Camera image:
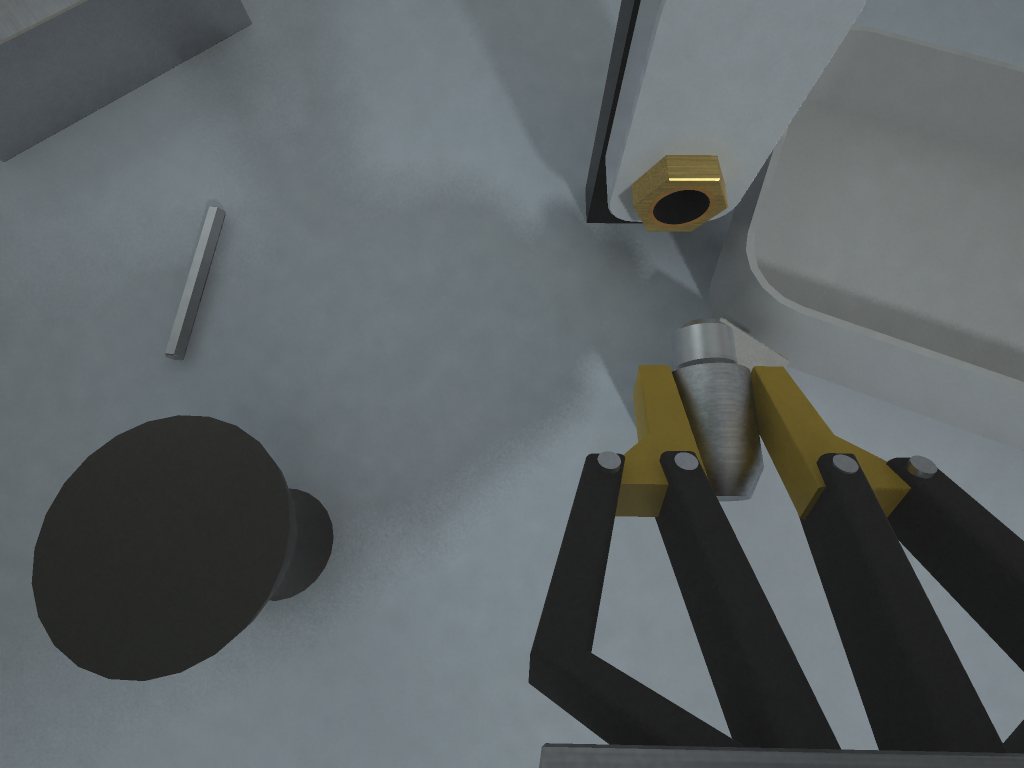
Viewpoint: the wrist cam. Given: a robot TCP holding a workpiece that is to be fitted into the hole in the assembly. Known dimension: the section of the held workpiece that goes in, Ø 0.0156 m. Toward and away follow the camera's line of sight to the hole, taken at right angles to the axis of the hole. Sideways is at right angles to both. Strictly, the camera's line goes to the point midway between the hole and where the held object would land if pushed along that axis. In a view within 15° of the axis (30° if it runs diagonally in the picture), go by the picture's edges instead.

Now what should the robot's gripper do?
Move the workpiece 2 mm left and 5 mm away from the camera. Then guide it straight in.
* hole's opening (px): [681, 207]
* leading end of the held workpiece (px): [700, 327]
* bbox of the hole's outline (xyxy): [653, 189, 709, 224]
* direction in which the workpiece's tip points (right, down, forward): [0.02, -0.95, 0.32]
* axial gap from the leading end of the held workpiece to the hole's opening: 42 mm
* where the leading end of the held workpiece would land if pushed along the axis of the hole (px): [685, 197]
